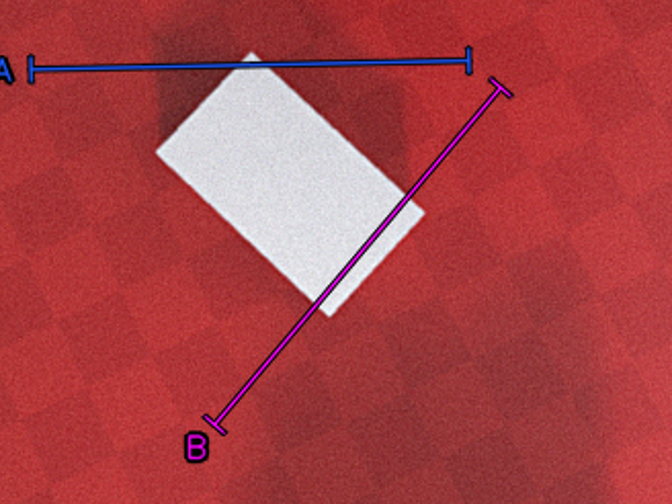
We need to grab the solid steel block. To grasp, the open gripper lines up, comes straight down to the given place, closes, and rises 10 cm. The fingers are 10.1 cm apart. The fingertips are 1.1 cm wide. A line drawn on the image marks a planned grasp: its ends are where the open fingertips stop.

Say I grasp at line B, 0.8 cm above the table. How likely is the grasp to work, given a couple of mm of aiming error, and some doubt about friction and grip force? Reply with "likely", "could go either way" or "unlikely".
likely
